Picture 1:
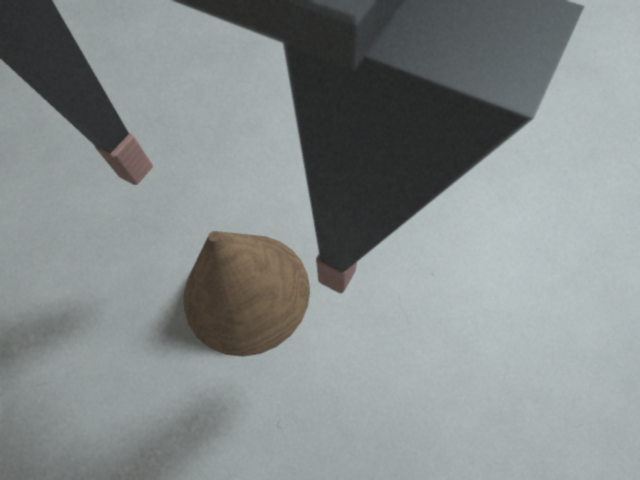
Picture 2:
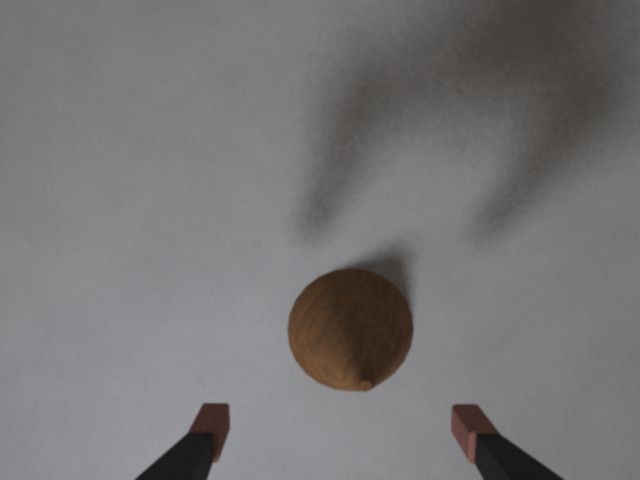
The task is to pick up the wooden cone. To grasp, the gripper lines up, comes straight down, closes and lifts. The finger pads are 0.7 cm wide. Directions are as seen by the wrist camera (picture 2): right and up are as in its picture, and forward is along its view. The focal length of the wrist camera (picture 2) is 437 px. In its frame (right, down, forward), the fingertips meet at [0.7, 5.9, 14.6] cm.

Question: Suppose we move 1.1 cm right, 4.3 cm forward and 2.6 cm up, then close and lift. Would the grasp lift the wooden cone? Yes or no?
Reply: No

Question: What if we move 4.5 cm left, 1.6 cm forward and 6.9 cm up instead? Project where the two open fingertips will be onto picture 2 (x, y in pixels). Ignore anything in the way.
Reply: [116, 212] and [316, 215]

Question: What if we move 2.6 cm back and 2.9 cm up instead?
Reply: [210, 349] and [478, 351]

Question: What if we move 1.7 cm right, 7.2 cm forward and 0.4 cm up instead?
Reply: [292, 350] and [441, 351]

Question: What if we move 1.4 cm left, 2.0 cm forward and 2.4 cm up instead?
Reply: [202, 331] and [397, 333]

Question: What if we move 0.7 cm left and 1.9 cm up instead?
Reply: [208, 358] and [429, 360]

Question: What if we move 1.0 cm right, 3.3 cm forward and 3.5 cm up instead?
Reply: [271, 299] and [451, 300]

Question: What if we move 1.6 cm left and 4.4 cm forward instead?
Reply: [212, 376] and [383, 377]

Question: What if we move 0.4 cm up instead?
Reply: [230, 405] and [450, 406]
